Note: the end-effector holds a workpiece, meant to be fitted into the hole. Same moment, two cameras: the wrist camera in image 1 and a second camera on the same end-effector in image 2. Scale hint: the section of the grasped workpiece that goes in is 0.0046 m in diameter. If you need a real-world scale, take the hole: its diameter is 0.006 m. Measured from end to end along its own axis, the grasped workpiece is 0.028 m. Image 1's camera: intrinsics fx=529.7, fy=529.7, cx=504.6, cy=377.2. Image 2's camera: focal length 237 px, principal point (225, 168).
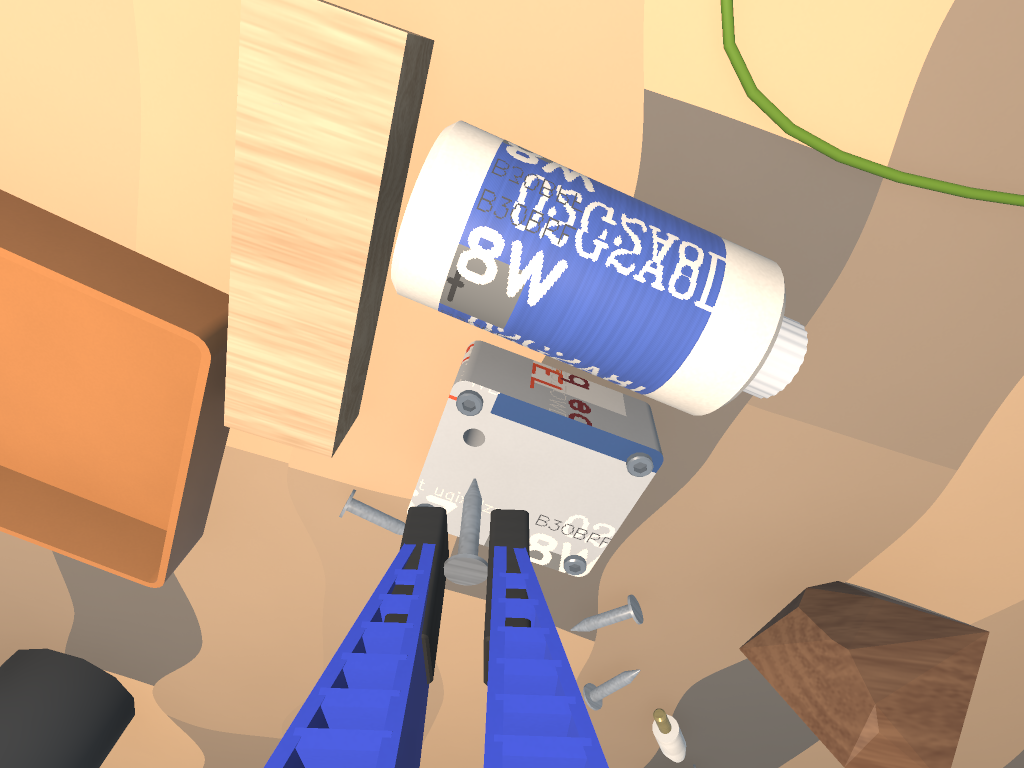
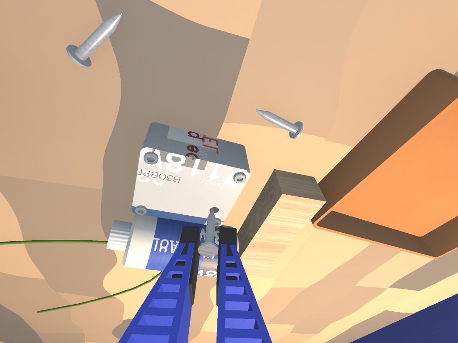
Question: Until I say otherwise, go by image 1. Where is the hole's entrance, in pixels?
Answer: (474, 437)

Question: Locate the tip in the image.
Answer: (474, 479)

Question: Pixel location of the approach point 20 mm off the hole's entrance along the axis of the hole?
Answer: (460, 488)

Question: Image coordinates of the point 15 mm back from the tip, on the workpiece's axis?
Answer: (470, 525)

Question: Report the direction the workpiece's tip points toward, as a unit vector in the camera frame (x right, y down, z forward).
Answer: [0.02, -0.58, 0.81]

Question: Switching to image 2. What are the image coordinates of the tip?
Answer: (212, 209)

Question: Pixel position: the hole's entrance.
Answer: (214, 210)

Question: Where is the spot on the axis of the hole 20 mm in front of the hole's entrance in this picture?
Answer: (215, 238)

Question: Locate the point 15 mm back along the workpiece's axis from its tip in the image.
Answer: (210, 229)

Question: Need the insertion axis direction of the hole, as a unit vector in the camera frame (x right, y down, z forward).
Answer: [-0.06, -0.66, 0.75]

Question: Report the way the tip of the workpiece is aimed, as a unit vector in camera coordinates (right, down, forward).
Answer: [0.02, -0.58, 0.81]

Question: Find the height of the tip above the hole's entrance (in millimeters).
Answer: 6 mm

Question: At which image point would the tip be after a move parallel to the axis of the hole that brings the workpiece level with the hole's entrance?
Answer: (212, 201)

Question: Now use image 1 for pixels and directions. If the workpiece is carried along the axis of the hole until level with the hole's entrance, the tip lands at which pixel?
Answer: (478, 464)

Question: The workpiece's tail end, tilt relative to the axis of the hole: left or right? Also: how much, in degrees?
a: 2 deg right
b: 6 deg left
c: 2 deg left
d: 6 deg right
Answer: d

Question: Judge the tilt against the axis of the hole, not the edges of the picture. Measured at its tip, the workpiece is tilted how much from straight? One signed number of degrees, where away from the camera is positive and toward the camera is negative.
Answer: -5°

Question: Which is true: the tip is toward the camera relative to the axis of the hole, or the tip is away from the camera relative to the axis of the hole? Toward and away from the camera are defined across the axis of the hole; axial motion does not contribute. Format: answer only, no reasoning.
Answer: Away

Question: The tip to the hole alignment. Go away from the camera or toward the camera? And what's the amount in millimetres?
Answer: Toward, 8 mm

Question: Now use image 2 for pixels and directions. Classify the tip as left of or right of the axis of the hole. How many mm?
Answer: Left, 1 mm

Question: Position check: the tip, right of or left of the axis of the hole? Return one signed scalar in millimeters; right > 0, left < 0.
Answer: -1
